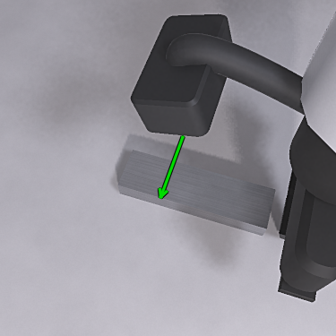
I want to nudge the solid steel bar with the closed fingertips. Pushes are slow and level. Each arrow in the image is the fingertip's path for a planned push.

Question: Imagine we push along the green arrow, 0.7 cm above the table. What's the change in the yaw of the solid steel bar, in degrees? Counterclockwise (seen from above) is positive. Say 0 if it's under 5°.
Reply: 34
